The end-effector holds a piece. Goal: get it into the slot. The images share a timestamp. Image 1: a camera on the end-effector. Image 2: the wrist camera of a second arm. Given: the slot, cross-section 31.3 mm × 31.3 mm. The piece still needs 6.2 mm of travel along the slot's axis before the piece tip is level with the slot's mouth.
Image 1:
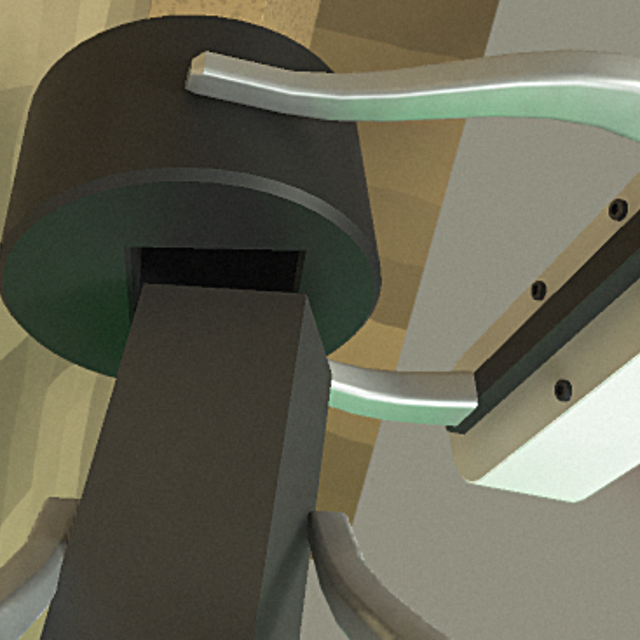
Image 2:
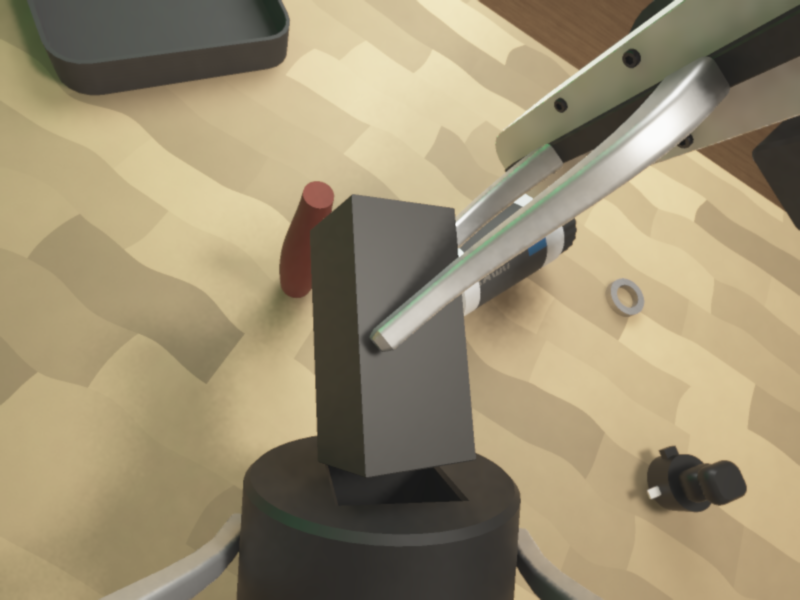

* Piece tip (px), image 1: (241, 329)
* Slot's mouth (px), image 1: (212, 298)
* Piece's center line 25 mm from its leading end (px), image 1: (215, 458)
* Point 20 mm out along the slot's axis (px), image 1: (212, 394)
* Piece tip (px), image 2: (393, 461)
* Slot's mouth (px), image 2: (389, 476)
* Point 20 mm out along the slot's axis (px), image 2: (394, 403)
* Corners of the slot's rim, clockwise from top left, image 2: (326, 457), (427, 456), (464, 499), (339, 503)
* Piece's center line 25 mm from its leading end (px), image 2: (387, 365)
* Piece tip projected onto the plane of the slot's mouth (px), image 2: (391, 484)
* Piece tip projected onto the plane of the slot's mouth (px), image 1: (240, 301)
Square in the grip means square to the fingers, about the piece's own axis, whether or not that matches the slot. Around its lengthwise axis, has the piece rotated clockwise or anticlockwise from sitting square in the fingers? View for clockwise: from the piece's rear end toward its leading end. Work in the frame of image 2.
Anticlockwise
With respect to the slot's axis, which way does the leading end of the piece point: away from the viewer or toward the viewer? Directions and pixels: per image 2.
Toward
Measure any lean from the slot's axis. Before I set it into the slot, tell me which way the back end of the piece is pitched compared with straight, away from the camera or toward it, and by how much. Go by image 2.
Away from the camera by 10°
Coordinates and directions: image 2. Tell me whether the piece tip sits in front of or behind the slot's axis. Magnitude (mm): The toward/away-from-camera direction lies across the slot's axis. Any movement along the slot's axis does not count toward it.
6 mm in front
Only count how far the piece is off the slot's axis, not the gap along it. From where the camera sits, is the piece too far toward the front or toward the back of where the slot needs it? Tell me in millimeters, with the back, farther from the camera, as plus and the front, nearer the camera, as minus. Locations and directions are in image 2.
-6 mm
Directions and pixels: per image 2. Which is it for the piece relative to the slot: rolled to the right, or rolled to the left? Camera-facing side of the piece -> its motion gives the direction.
Right
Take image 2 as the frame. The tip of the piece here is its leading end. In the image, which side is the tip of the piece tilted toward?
Right
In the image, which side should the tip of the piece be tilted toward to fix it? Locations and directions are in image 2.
Left
